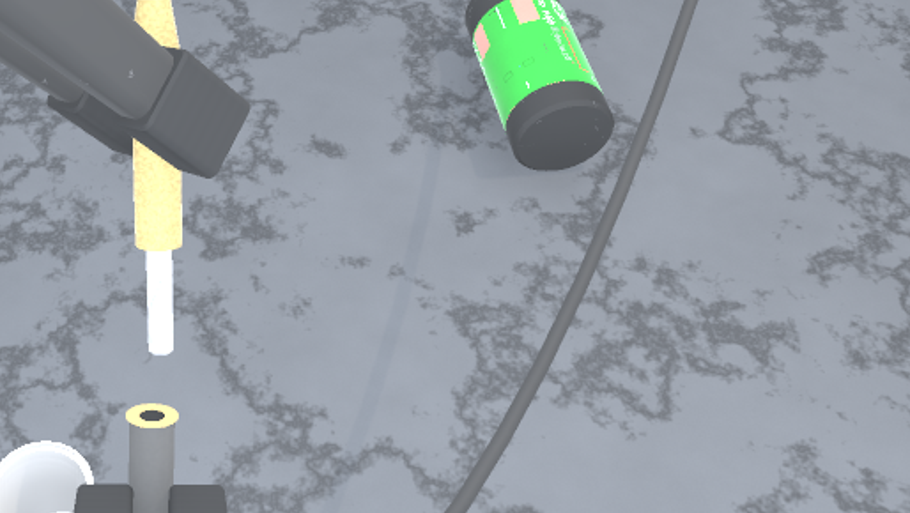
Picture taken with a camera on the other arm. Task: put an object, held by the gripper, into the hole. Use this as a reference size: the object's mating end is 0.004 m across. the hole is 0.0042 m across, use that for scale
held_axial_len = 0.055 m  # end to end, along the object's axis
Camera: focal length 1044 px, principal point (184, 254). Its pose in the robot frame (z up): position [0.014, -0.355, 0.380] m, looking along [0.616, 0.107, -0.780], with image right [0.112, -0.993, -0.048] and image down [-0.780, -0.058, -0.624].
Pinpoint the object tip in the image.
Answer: (161, 352)
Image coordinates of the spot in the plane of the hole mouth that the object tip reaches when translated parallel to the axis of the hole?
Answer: (159, 420)
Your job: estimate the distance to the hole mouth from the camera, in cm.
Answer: 17.3 cm
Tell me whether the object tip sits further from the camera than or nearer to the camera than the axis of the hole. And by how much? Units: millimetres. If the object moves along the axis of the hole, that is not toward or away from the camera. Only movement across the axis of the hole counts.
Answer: 2 mm nearer
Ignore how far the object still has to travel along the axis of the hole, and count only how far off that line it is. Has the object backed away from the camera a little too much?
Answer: No
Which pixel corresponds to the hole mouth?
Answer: (152, 415)
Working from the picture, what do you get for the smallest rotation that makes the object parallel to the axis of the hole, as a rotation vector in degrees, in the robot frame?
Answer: [2, 0, -1]
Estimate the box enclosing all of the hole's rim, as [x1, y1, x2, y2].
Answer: [139, 409, 164, 421]
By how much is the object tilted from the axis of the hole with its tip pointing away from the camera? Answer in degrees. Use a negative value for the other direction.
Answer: 0
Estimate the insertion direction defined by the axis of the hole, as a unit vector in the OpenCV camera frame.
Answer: [-0.02, 0.95, 0.31]
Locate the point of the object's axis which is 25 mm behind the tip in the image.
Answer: (157, 200)
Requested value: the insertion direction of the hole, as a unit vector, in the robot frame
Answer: [-0.55, 0.00, -0.83]
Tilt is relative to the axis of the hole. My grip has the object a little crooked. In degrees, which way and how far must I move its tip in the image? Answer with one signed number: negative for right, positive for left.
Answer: 2°
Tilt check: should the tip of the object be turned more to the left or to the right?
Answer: left
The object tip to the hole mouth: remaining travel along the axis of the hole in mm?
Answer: 12 mm
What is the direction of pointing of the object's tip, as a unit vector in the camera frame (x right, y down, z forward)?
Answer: [0.01, 0.95, 0.30]
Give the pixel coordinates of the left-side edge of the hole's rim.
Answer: (139, 415)
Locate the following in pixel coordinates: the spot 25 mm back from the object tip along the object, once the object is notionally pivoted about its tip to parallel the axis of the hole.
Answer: (163, 200)
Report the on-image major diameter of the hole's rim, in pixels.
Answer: 26
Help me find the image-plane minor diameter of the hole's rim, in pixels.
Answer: 12
